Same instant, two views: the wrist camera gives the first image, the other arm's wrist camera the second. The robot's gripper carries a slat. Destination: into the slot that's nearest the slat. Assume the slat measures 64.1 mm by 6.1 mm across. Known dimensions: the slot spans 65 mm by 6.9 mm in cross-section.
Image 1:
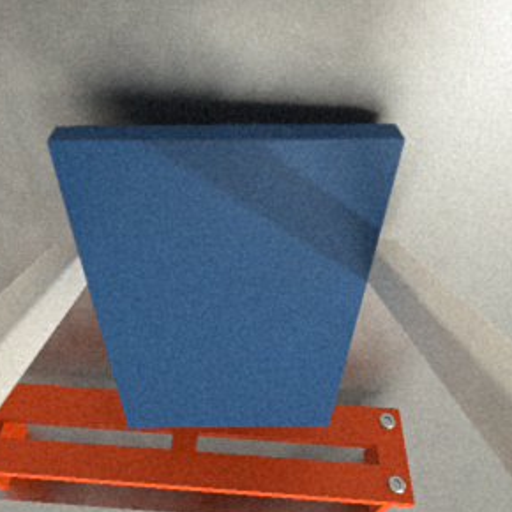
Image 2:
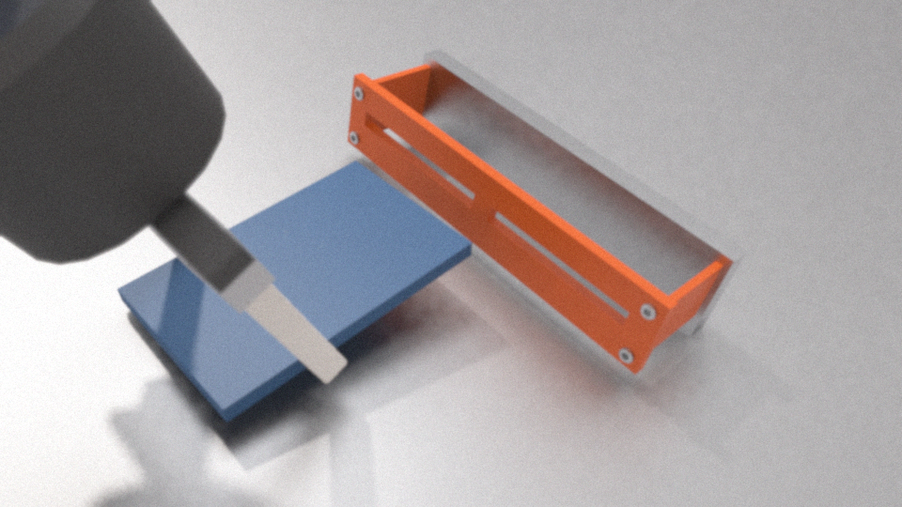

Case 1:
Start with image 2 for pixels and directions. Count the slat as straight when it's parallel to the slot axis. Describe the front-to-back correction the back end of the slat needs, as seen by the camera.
Leaning toward the camera
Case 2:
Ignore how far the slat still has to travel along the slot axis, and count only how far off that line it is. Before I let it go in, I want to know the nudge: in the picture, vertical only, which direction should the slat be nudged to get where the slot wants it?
Up
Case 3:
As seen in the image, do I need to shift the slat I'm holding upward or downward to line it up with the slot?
upward
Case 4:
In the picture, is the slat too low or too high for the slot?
It's too low in the picture.
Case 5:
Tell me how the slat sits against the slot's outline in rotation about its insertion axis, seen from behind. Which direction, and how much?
Counterclockwise, 4.5 degrees
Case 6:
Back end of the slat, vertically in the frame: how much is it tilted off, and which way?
6.4°, down
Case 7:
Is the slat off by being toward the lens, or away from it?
Toward the lens, 13.5 mm.
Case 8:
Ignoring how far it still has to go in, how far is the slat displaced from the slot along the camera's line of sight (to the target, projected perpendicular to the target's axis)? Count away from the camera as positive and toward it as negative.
-13.5 mm
